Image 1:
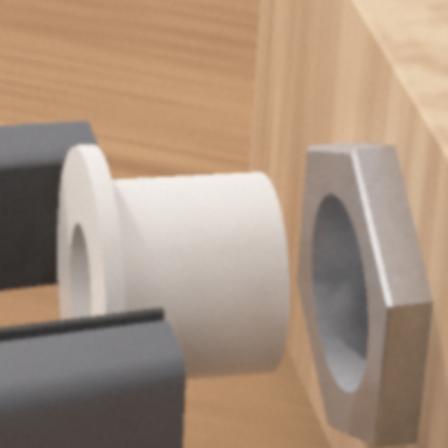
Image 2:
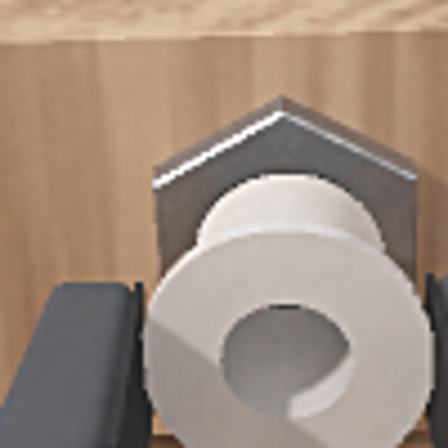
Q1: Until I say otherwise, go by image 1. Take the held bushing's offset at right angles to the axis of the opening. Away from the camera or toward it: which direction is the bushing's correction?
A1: Away from the camera.
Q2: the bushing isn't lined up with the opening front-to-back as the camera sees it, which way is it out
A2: forward, toward the camera
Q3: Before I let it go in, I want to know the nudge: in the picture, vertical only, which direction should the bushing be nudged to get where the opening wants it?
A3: Down
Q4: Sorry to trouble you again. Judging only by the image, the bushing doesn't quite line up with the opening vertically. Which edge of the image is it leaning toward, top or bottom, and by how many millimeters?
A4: Top, 3.0 mm
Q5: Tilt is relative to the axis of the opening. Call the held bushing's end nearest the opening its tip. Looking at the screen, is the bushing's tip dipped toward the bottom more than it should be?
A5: Yes
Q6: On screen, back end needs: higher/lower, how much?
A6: Lower, 2°
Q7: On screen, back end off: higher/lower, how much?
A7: Higher, 2°
